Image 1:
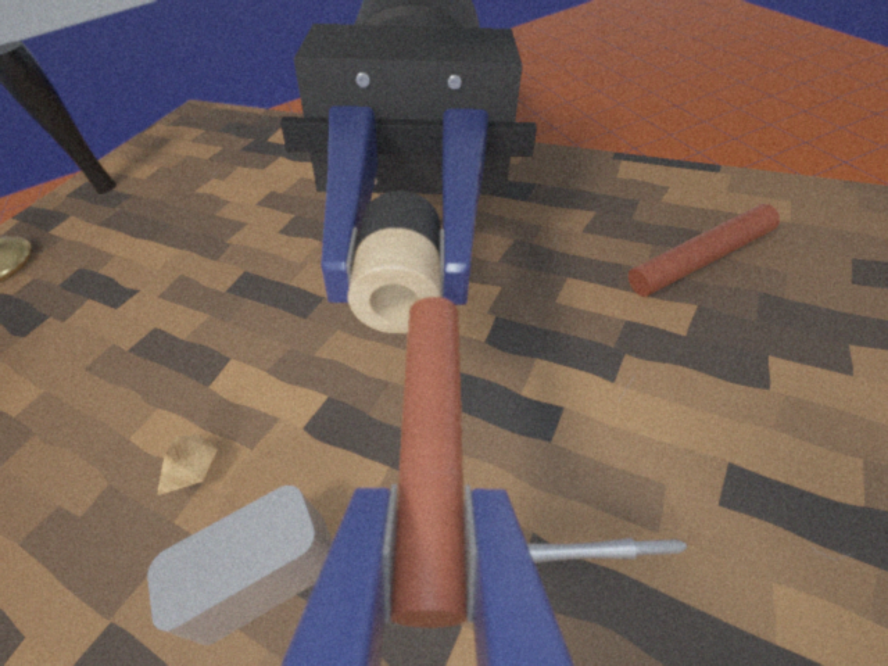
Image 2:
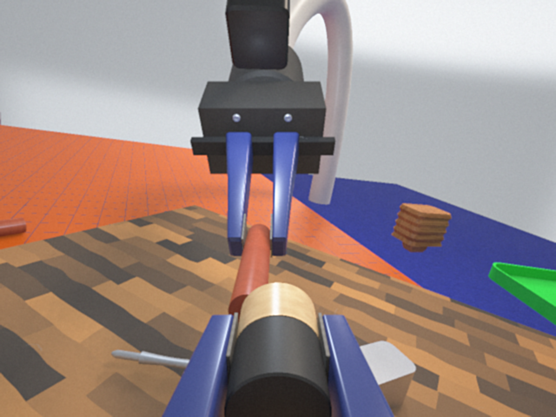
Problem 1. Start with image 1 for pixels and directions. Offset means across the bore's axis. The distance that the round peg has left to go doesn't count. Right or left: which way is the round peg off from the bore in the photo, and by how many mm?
Right, 10.4 mm
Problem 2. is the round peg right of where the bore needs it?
yes
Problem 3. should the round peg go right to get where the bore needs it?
no
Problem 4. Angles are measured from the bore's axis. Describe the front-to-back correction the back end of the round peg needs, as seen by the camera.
Leaning toward the camera
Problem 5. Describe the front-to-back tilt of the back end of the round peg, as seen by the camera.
Leaning away from the camera
